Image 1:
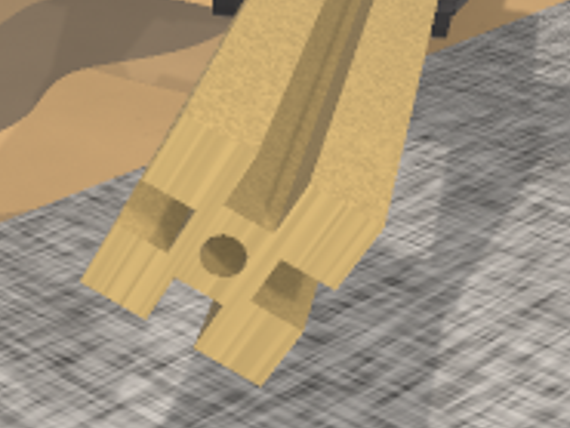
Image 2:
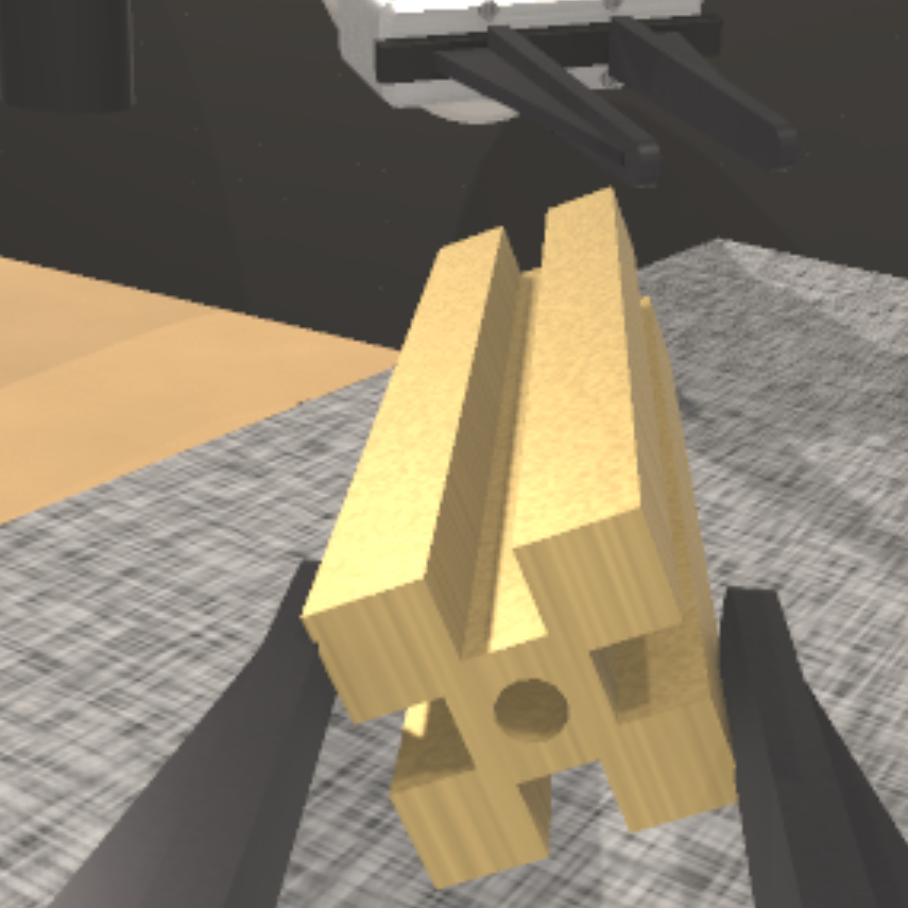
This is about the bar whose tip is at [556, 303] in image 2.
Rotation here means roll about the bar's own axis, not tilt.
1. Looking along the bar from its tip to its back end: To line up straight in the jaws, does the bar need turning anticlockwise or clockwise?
anticlockwise
